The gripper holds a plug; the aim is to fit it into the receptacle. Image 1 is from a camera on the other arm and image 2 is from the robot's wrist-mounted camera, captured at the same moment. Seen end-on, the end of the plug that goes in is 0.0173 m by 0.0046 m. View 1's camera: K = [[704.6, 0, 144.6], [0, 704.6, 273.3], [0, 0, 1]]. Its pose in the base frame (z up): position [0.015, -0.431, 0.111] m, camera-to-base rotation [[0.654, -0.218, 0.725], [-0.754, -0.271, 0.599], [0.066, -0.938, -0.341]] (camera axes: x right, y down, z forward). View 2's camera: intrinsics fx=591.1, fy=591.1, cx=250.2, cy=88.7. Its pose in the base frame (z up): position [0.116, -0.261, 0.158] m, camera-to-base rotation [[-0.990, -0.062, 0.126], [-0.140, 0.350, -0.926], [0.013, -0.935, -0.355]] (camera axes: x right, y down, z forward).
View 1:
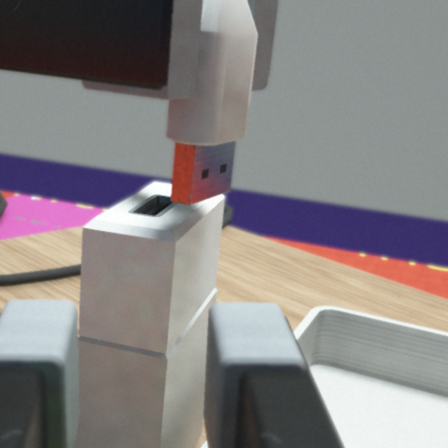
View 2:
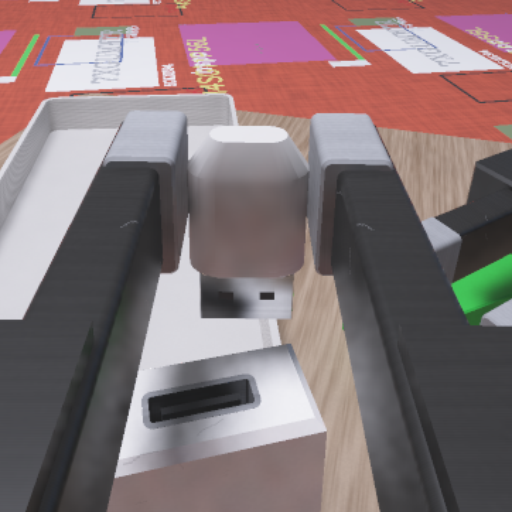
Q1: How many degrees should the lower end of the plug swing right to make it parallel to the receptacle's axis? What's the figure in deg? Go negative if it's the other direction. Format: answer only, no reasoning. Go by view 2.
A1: 0.0
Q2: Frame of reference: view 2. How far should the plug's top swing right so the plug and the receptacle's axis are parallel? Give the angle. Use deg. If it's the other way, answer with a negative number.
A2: 0.0
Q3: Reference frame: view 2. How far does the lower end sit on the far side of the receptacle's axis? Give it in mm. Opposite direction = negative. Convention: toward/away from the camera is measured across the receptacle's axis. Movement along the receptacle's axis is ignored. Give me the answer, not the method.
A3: +14.6
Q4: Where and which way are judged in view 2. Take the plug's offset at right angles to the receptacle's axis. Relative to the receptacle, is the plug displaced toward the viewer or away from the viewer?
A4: Away from the viewer
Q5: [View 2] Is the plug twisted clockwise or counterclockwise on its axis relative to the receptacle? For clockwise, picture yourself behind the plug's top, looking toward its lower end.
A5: clockwise
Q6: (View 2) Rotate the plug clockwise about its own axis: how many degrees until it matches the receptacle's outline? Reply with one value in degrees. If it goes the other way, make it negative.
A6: -14.2
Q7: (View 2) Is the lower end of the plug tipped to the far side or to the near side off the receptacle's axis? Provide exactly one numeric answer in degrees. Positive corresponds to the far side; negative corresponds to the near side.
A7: 0.0
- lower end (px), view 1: (201,196)
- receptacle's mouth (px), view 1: (156,205)
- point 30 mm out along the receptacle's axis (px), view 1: (166,65)
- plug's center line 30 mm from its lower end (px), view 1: (216,39)
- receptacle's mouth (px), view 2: (201,400)
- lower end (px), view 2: (246,311)
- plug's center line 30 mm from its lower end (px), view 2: (248,172)
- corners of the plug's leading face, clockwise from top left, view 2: (202,302), (290,303), (292,320), (200,319)
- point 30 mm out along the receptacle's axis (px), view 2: (198,254)
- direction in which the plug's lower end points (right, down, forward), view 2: [-0.01, 0.93, 0.36]
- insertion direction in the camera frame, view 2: [-0.01, 0.93, 0.36]
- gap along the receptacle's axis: 6.1 mm
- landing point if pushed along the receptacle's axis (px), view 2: (245,336)
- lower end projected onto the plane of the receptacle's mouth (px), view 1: (198,225)
